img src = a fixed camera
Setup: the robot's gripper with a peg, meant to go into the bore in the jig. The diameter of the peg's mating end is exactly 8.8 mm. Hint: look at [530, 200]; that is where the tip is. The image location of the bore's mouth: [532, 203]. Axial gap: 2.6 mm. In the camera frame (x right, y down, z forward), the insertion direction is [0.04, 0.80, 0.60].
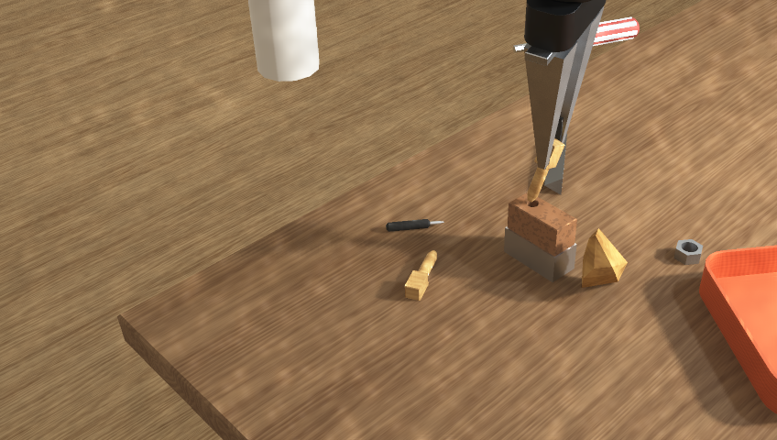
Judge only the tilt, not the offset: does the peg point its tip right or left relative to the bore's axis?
left
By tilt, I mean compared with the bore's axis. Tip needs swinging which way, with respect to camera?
Away from the camera.
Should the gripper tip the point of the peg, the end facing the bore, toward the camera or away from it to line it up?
Away from it
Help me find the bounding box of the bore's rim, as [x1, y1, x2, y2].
[526, 200, 538, 206]
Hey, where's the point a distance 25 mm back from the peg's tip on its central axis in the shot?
[541, 173]
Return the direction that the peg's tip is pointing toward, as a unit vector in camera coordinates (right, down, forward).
[-0.26, 0.81, 0.53]
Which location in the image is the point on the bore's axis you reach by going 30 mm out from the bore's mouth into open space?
[534, 171]
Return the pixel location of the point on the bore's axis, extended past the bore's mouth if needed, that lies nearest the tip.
[532, 200]
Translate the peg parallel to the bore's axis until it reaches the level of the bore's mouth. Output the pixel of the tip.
[529, 203]
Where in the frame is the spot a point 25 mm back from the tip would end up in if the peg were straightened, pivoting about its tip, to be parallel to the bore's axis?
[531, 173]
